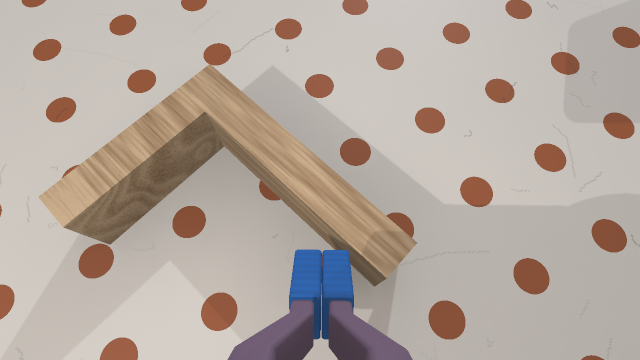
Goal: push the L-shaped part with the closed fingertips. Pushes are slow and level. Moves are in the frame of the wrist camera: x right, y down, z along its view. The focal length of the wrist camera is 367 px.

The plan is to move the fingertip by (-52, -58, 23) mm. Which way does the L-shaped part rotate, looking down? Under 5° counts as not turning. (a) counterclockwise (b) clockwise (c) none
c

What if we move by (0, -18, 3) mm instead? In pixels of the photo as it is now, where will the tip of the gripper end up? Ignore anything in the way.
(321, 211)

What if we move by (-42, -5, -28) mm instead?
(148, 278)

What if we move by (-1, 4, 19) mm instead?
(318, 267)

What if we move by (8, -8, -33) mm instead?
(358, 270)

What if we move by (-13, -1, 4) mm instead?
(282, 263)
